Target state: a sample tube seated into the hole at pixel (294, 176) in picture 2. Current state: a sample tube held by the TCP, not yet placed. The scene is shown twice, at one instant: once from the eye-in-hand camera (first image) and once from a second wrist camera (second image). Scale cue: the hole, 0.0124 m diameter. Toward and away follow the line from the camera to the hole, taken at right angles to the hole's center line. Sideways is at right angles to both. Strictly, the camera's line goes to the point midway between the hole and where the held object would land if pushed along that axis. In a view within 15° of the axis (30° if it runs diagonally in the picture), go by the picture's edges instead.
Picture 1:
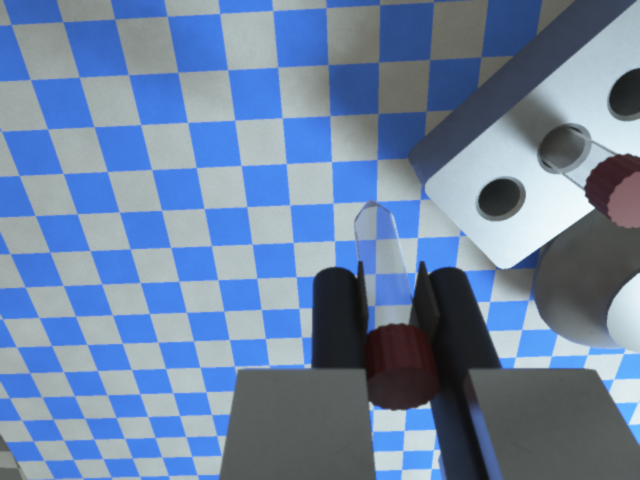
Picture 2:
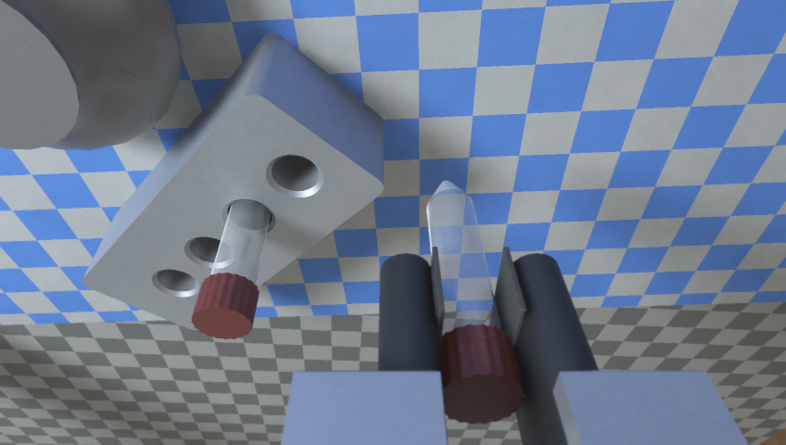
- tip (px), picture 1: (370, 203)
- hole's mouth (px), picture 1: (500, 199)
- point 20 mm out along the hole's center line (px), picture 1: (527, 231)
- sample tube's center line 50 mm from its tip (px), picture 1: (393, 339)
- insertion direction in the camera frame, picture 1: [0.00, -0.49, 0.87]
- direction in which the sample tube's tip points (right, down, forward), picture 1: [0.00, -0.61, 0.79]
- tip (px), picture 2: (446, 185)
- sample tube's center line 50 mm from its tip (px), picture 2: (471, 342)
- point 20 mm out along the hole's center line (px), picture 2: (284, 234)
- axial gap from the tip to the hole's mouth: 3.2 mm
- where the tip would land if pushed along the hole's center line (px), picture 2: (445, 176)
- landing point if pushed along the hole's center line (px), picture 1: (369, 199)

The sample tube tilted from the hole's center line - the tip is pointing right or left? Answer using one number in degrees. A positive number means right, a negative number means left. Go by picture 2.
0.6

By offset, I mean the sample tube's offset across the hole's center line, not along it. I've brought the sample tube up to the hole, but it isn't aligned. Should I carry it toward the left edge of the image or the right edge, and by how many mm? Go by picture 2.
The left edge, 38.7 mm

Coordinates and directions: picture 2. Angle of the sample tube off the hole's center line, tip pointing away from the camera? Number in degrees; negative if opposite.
8.7

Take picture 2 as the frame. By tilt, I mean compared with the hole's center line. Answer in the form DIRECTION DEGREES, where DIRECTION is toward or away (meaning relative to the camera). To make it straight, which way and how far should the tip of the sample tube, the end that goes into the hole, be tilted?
toward 8.7
